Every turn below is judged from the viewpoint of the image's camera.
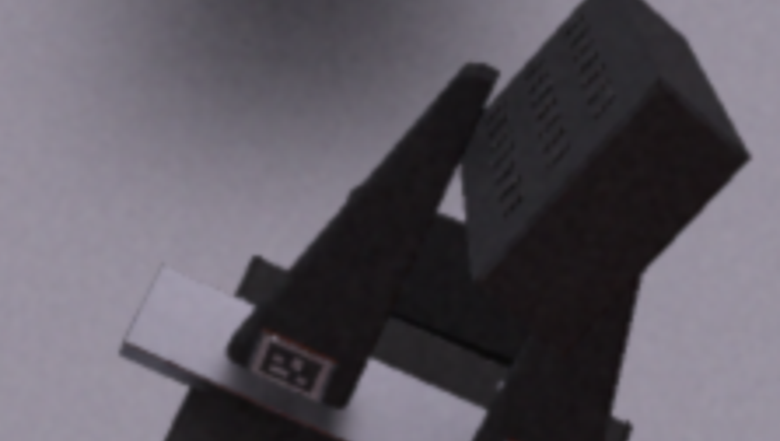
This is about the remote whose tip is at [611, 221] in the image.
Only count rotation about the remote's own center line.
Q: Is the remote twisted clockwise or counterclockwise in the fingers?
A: Clockwise
